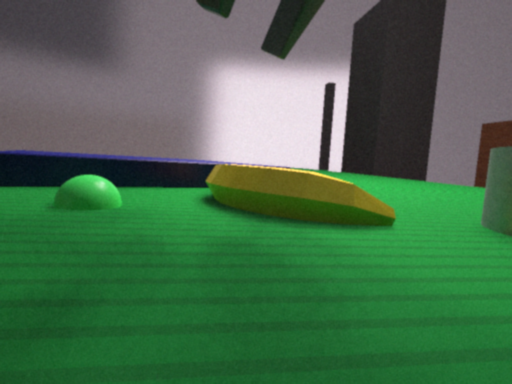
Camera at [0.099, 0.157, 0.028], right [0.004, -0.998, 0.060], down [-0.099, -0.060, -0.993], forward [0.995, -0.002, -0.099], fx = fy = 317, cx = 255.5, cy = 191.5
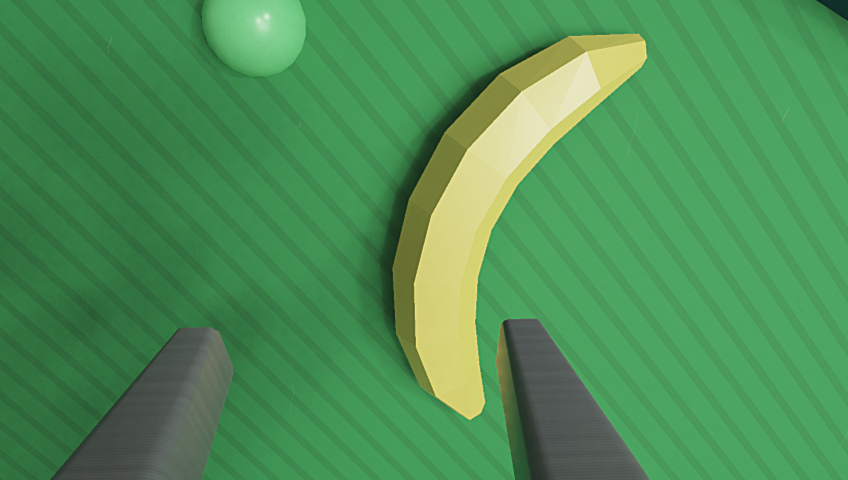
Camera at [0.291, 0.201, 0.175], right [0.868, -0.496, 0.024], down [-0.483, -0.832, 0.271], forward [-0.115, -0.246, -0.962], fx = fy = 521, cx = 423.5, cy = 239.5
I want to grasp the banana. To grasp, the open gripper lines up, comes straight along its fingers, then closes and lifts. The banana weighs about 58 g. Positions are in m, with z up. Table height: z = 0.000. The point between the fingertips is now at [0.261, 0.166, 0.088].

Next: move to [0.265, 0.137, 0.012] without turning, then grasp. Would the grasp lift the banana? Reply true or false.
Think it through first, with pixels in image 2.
Open fingertips: [363, 306] and [511, 303]
Their height above the table: 0.012 m
Way in: clear.
The fingers overlap it by 0.015 m from their tips.
Width at the pads: 0.026 m
Once gripped, the pads press on it head-on.
Weight: about 58 g
Center of mass: [475, 223]
The pads can hold that.
Answer: true
